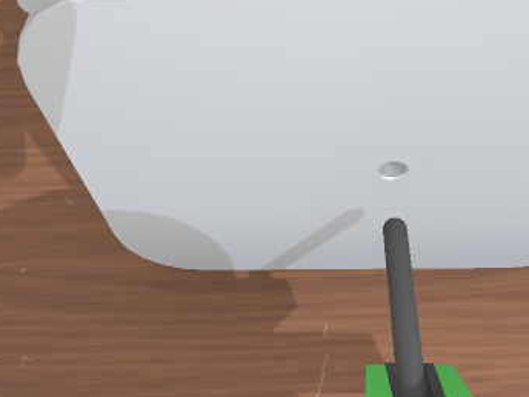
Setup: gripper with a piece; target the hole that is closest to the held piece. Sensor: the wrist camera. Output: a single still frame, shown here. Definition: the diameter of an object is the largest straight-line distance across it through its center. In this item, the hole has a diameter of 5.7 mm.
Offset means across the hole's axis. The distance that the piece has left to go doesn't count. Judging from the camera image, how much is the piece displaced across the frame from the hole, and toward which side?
0.7 mm toward the left
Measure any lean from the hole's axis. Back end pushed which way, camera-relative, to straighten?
Away from the camera.
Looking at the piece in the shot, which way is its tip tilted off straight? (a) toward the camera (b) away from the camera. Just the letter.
b
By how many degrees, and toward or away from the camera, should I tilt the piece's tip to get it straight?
4 degrees, toward the camera.
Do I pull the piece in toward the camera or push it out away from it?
Pull it in toward the camera, 7.1 mm.
